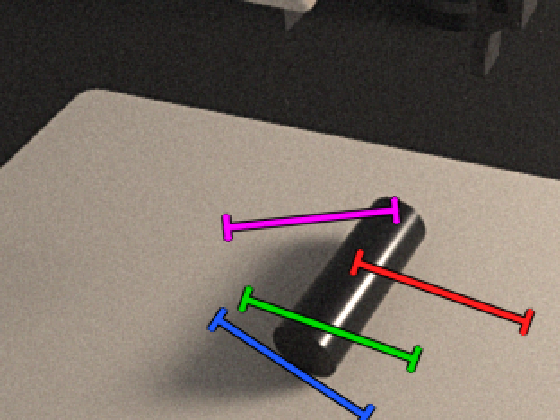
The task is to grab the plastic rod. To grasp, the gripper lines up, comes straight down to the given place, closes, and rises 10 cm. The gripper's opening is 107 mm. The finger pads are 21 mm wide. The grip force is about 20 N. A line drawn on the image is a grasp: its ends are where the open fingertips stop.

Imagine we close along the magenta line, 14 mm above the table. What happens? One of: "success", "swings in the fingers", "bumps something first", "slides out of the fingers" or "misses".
slides out of the fingers
